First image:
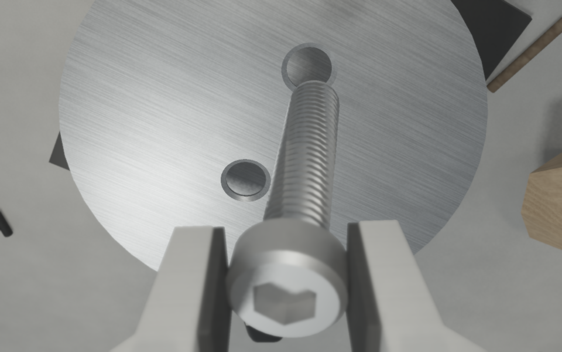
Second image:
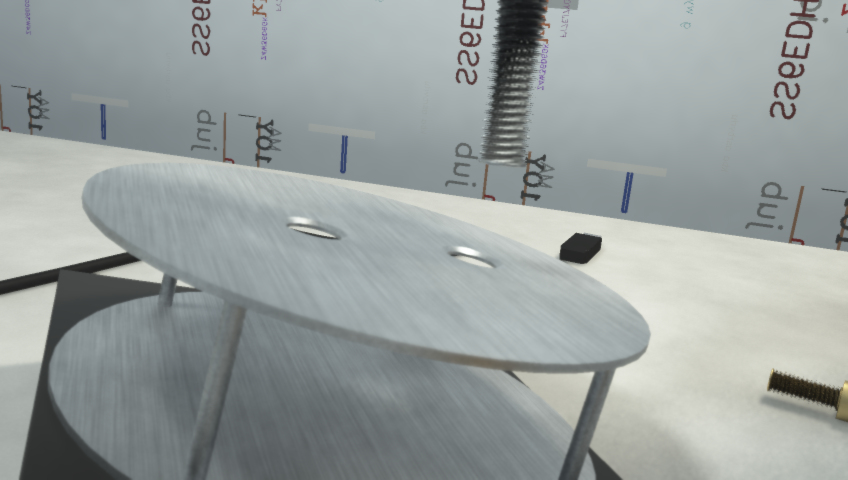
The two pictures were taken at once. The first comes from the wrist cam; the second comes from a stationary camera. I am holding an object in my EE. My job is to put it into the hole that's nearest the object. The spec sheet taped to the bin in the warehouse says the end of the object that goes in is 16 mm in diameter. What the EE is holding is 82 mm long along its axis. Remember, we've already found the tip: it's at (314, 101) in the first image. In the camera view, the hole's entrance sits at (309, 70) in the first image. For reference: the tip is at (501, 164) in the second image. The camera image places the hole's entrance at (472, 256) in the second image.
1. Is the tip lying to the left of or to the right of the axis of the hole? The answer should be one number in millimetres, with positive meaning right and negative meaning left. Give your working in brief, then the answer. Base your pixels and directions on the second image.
Tip at (501, 164), hole at (472, 256)
Gap along the axis ≈ 31.1 mm
Pushed straight in, it lands at (474, 256)
Its miss has a component of 1.7 px right
Scale that way ≈ 3.09 px/mm
Offset = 1.7 / 3.09 = 0.6 mm
Final answer: +0.6
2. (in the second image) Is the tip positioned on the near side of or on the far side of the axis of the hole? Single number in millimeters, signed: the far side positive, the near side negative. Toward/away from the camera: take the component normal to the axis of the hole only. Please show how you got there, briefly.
The second image: tip at (501, 164), hole at (472, 256)
The first image: tip at (314, 101), hole at (309, 70)
Let g be the gap along the axis, d the offset away from the second image's camera, and s the offset to the right in the second image
s ≈ 0.5 mm
In the second image it looks 30.7 mm out along the axis: 0.98 g + 0.2 d = 30.7
In the first image it looks 9.9 mm out along the axis: 0.35 g - 0.86 d - 0.38 s = 9.9
Solving: g = 31.1 mm, d = 0.9 mm
Final answer: +0.9
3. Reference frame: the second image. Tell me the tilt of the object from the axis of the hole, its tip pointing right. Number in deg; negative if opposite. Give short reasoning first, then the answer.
Tip at (501, 164)
30 mm back along its center line: (514, 68)
If it were straight, that would be at (529, 71)
The difference has a component of 15.5 px left
At about 3.23 px/mm, that's 15.5 / 3.23 = 4.8 mm
Its tail end leans asin(4.8 / 30) = 9° that way, so its tip points right
Final answer: +9
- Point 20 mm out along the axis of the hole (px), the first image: (312, 91)
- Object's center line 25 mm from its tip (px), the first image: (308, 144)
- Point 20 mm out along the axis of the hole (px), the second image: (490, 197)
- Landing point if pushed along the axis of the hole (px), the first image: (309, 67)
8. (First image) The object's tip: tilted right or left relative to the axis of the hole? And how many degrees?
8° right
